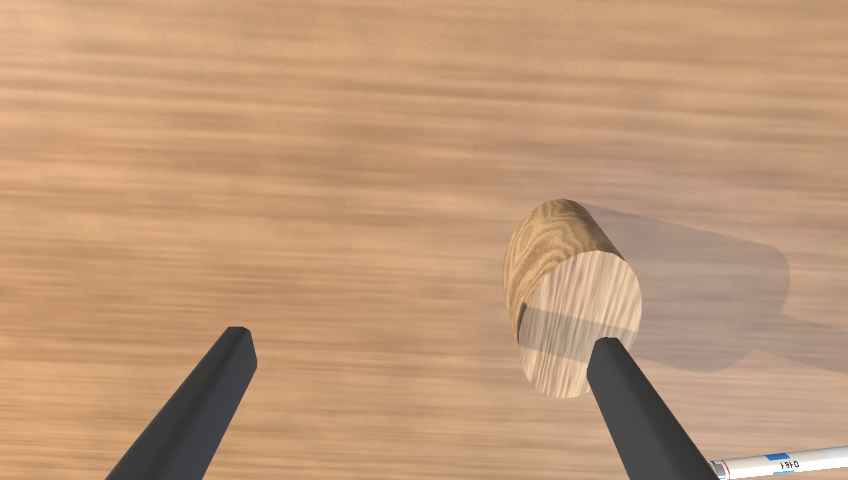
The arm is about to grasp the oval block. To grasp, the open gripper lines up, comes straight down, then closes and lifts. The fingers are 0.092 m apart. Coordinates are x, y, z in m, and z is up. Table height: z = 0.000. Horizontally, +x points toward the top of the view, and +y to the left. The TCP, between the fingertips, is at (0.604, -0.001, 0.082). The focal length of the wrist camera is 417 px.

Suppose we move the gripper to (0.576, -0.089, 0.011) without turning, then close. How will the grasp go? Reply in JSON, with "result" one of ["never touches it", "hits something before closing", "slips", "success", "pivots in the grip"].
{"result": "hits something before closing"}

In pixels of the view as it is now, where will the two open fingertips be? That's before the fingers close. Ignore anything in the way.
(518, 283) and (722, 289)

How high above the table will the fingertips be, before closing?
0.011 m
